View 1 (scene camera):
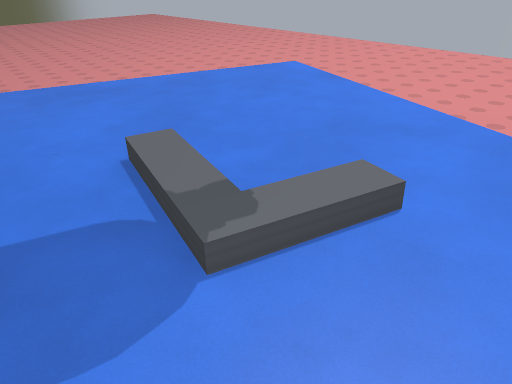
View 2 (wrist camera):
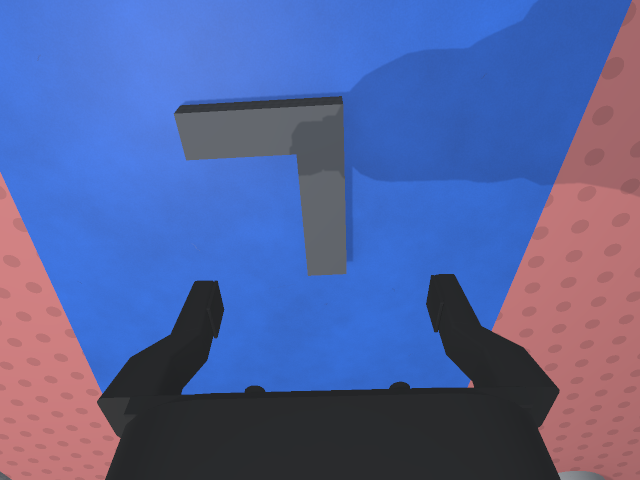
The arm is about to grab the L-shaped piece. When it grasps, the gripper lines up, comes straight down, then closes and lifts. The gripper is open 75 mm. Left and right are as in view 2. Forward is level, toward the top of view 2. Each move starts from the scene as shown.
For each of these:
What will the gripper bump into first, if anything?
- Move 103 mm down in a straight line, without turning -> The table
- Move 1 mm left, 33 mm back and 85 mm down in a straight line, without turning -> Nothing
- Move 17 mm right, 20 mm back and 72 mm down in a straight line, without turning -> Nothing
